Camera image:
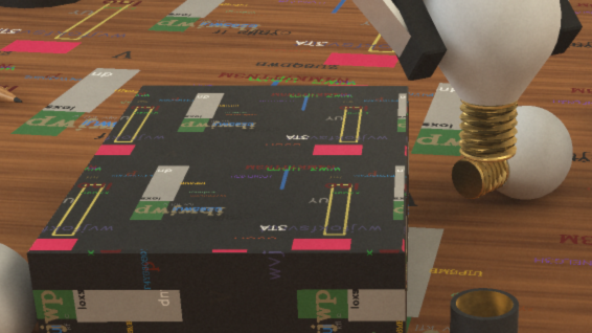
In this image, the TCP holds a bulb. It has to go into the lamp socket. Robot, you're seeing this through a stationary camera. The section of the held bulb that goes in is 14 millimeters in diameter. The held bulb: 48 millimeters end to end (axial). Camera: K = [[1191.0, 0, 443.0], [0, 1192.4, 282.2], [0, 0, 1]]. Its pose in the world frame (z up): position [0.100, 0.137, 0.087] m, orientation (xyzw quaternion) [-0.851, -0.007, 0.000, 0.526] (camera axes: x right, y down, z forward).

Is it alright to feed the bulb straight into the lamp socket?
Yes. It's lined up and straight, so slide it straight in.

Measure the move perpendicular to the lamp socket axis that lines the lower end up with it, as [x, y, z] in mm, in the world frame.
[0.2, 0.2, 0.0]

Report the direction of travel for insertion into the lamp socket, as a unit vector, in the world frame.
[0.00, 0.00, -1.00]

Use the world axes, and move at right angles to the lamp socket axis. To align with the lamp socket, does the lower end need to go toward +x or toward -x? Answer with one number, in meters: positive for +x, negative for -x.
0.0002
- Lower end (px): (487,153)
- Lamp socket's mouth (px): (484,303)
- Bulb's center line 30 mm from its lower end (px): (490,28)
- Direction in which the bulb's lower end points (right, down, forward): [0.00, 0.90, 0.44]
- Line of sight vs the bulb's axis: 70°

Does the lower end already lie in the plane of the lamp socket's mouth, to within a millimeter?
No
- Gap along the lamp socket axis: 0.0407 m
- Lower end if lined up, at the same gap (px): (488,152)
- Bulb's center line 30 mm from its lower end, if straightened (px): (491,29)
